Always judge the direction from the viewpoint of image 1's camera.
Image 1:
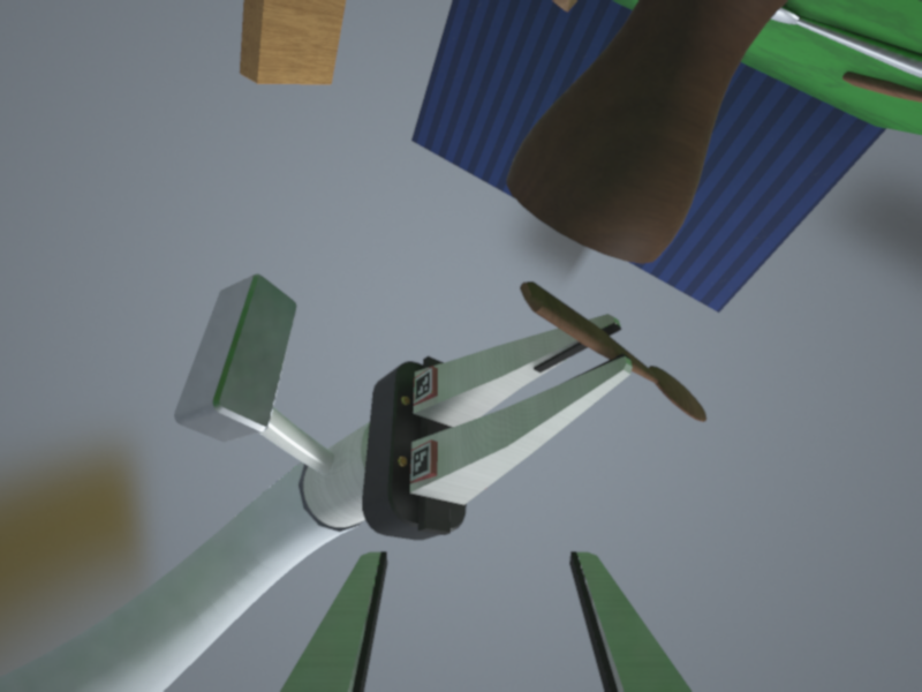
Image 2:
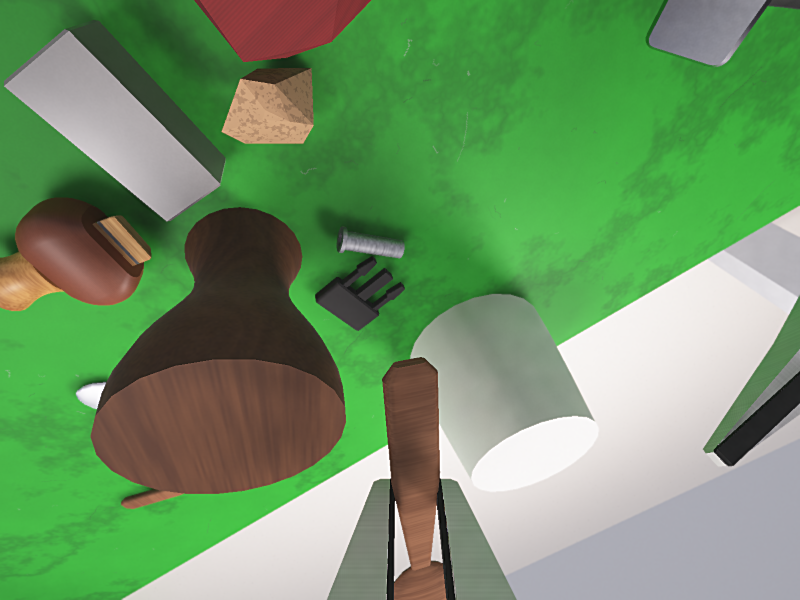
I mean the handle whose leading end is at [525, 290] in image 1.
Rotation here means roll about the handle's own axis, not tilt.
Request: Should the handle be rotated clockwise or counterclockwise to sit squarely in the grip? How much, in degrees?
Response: clockwise, 15 deg
